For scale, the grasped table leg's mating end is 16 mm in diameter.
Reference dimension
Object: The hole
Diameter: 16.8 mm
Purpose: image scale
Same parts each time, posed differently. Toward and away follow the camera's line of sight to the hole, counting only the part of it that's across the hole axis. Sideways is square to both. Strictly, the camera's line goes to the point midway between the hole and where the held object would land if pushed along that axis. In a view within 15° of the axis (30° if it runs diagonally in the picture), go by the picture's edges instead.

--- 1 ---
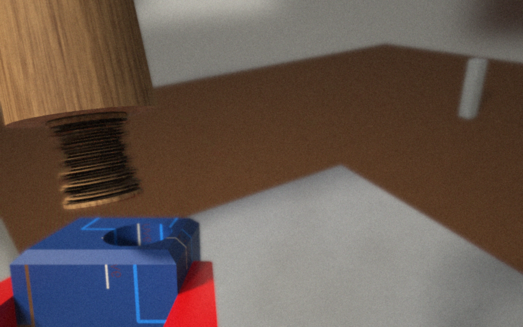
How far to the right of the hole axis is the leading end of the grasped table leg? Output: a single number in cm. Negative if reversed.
-0.65
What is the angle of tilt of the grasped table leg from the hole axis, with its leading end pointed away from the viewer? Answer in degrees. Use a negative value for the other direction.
-6.4
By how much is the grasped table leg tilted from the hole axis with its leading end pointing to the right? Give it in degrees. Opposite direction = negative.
7.3
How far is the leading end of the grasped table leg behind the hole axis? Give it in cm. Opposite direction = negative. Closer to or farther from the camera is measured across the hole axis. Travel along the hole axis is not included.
-1.46
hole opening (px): [138, 233]

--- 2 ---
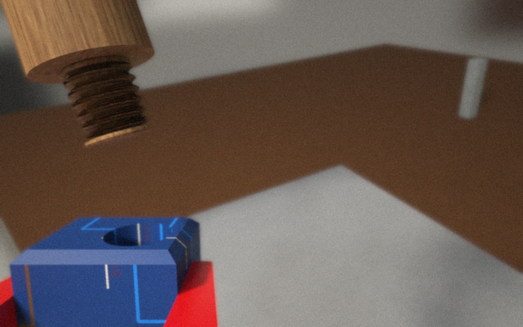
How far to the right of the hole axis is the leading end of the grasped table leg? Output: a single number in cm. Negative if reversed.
-0.27
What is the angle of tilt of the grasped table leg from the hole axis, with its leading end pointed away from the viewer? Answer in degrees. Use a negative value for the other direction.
-7.5
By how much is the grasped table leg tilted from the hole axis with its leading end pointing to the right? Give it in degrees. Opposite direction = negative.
14.7
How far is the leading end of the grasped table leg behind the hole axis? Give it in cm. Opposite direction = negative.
-0.29
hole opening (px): [138, 233]

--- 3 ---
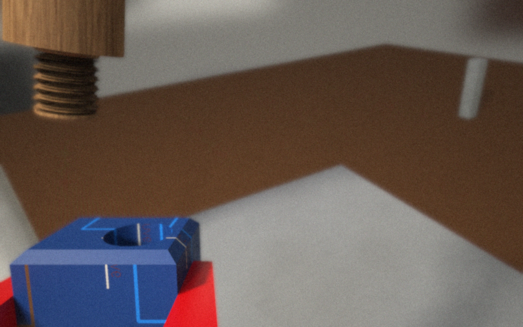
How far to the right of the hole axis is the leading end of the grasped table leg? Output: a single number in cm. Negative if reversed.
-1.49
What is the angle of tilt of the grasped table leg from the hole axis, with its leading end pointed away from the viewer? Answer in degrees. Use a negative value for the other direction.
10.5
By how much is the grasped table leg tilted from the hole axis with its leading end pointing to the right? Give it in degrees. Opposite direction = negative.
-5.4
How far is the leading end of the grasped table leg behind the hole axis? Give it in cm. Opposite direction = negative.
1.91
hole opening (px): [138, 233]

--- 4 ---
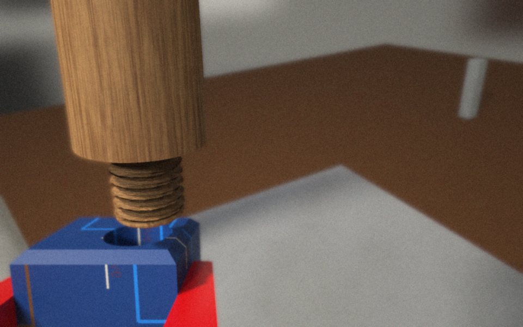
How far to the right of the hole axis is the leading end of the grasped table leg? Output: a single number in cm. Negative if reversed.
0.32
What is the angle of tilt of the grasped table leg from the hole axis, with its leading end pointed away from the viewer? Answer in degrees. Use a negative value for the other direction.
11.1
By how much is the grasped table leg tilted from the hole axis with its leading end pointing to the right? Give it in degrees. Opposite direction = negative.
2.6
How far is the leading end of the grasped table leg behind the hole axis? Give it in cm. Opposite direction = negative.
-0.90
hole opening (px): [138, 233]

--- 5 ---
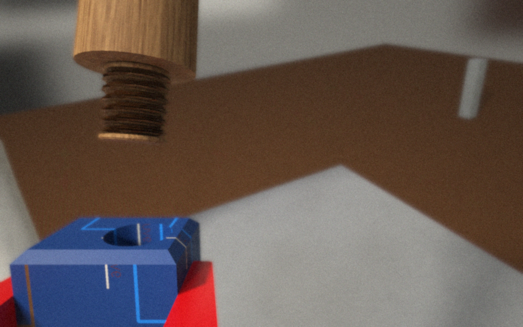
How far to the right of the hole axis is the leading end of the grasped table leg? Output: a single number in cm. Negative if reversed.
0.01
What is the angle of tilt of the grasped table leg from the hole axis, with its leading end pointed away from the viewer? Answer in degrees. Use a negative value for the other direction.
-8.0
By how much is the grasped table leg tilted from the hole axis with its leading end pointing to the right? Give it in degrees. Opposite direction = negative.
-6.8
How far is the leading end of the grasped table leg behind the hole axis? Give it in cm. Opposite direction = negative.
-0.28
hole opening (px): [138, 233]

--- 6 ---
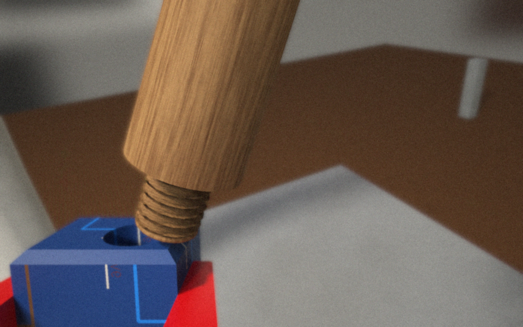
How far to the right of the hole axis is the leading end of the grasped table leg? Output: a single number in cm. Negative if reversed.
0.69
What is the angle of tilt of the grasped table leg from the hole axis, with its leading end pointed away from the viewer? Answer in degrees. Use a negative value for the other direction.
14.9
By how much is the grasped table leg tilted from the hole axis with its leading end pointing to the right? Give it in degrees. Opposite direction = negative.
-15.6
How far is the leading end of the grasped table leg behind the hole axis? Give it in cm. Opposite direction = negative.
-0.59
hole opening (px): [138, 233]

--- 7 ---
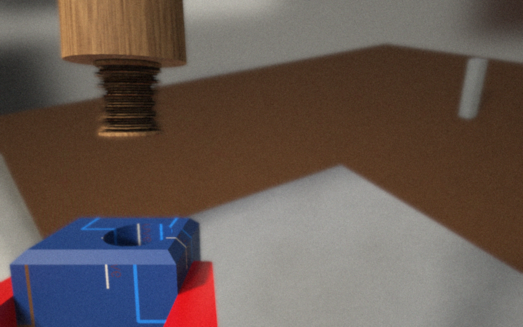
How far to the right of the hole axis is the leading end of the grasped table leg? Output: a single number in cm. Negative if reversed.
0.00
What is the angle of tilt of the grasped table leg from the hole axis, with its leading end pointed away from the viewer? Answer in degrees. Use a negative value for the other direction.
0.0
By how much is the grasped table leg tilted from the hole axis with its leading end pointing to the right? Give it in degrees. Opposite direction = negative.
0.0
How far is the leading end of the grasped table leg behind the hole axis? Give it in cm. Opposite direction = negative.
0.00
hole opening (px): [138, 233]

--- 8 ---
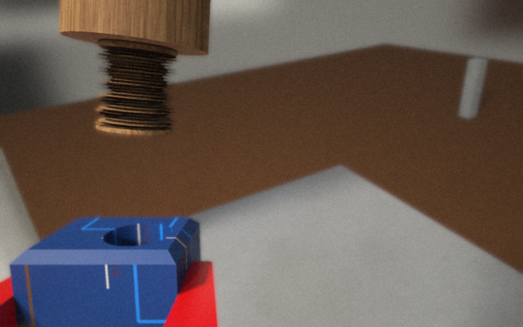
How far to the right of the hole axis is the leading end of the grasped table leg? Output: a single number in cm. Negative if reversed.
0.08
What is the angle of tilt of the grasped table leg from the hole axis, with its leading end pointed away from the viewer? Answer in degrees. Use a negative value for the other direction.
3.8
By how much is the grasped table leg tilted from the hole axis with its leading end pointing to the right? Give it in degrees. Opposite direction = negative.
-5.0
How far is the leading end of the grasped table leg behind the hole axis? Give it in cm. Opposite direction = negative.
-1.40
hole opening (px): [138, 233]
